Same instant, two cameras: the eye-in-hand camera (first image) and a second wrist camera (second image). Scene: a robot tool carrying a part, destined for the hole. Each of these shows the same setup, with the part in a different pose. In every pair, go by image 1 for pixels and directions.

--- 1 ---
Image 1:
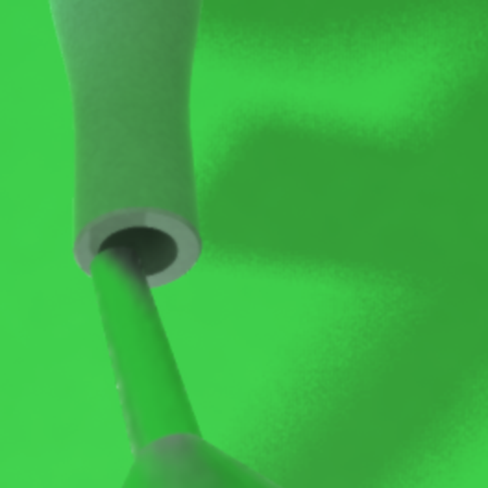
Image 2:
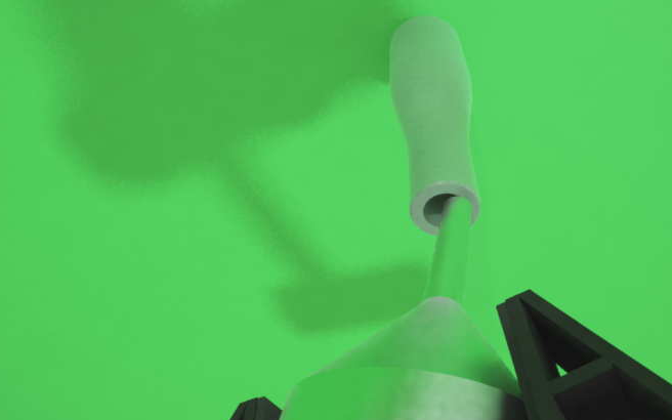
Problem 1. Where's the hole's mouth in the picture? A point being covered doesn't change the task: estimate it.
(138, 252)
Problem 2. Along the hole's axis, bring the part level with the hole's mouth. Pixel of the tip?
(114, 259)
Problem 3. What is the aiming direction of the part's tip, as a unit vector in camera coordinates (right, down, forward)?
[-0.30, -0.68, 0.67]
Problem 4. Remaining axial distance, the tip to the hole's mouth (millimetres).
0.7 mm

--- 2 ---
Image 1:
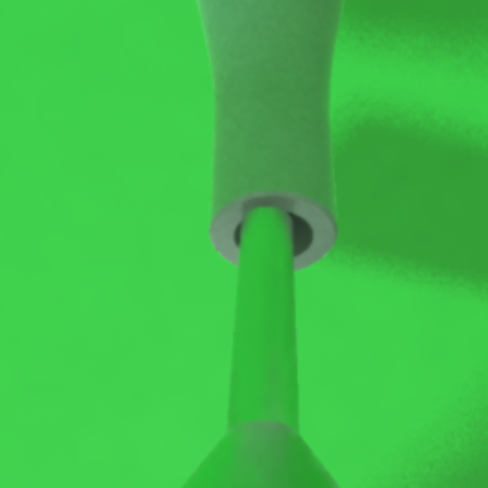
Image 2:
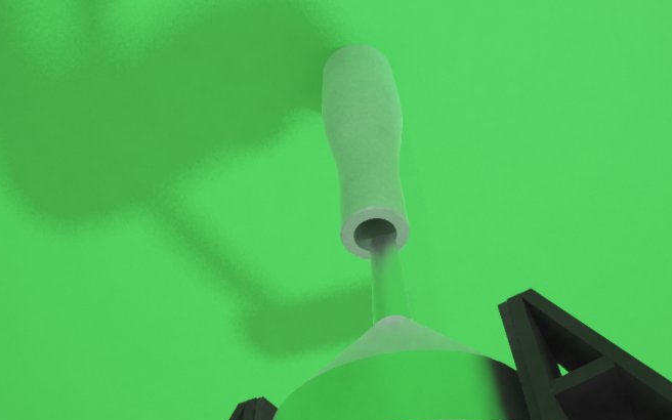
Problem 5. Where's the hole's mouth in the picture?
(273, 236)
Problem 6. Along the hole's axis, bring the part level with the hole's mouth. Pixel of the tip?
(266, 219)
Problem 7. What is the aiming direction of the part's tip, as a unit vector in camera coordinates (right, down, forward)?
[0.02, -0.79, 0.62]
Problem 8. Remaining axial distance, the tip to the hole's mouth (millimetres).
0.4 mm

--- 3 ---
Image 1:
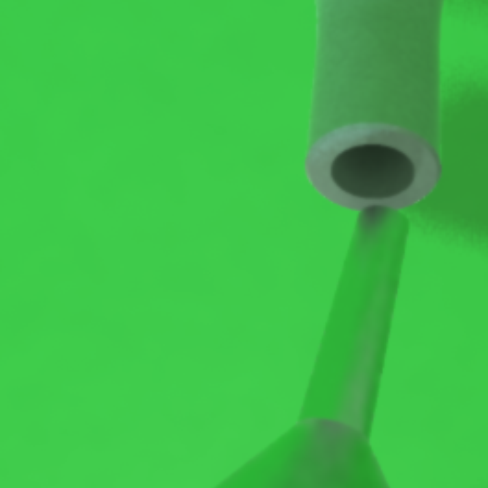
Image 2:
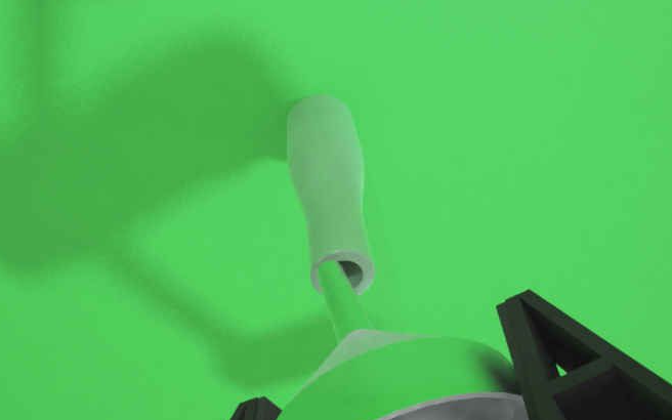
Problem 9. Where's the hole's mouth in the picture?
(372, 172)
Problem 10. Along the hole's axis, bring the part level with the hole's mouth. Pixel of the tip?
(384, 200)
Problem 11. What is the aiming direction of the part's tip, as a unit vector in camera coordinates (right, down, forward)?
[0.26, -0.78, 0.57]
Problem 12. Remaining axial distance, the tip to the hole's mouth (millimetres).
2.6 mm

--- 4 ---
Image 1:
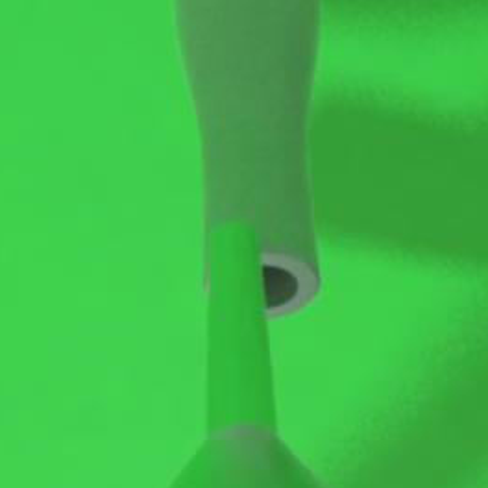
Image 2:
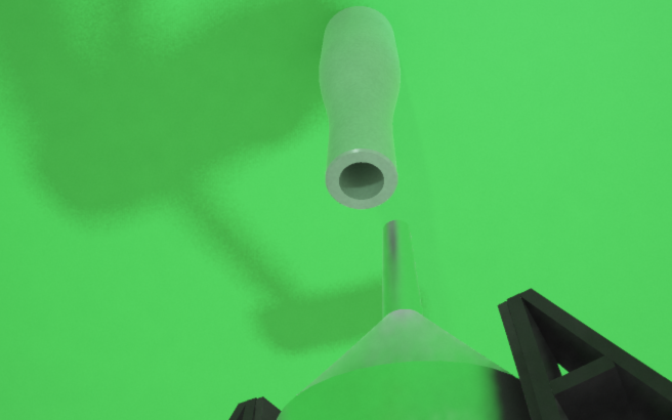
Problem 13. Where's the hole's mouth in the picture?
(261, 287)
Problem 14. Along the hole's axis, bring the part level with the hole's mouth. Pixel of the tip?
(233, 222)
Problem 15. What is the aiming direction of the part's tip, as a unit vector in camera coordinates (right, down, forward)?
[-0.05, -0.74, 0.67]
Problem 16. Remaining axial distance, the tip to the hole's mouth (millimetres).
1.9 mm

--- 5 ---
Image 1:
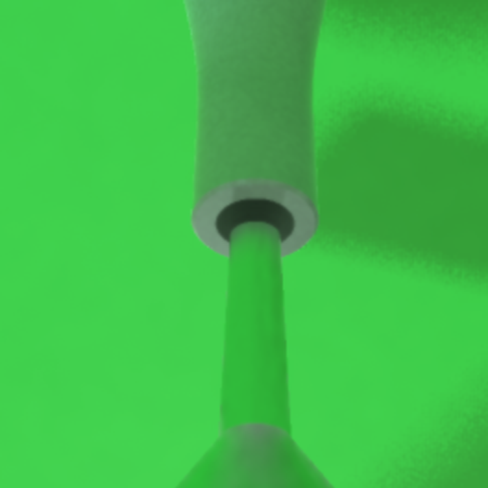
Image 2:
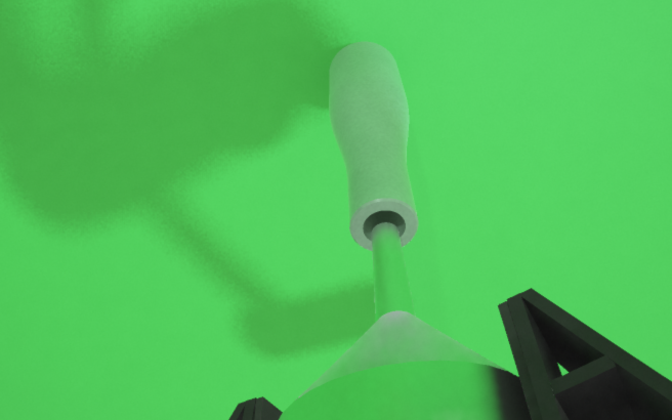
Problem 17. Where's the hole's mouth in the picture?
(255, 224)
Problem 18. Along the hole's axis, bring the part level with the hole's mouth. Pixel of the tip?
(255, 224)
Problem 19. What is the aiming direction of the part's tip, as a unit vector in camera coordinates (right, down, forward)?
[0.00, -0.74, 0.67]
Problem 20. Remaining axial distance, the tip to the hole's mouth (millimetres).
1.8 mm

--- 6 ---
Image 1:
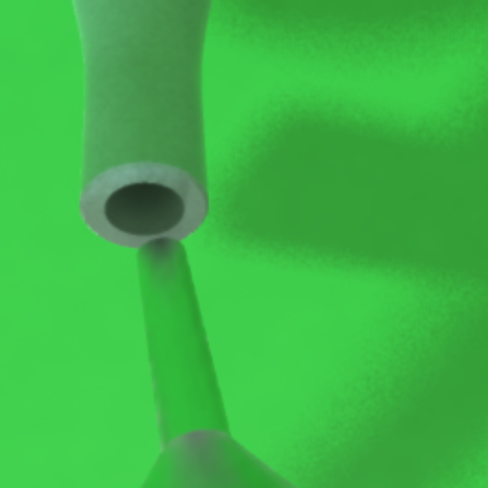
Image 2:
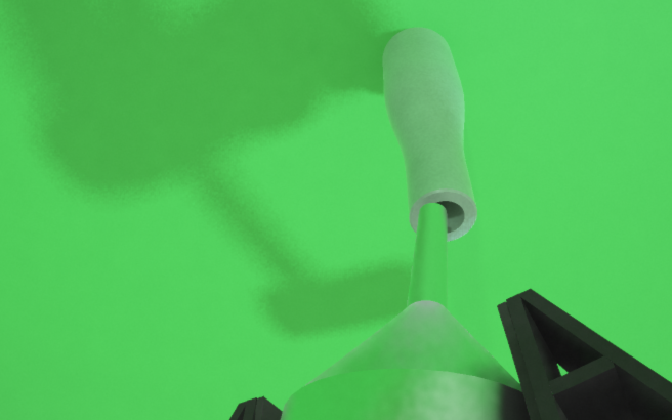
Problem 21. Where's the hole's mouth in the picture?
(144, 209)
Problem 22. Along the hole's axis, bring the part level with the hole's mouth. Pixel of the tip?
(160, 234)
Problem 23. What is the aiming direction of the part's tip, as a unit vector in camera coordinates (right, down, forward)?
[-0.20, -0.70, 0.69]
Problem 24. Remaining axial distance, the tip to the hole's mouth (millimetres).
2.8 mm
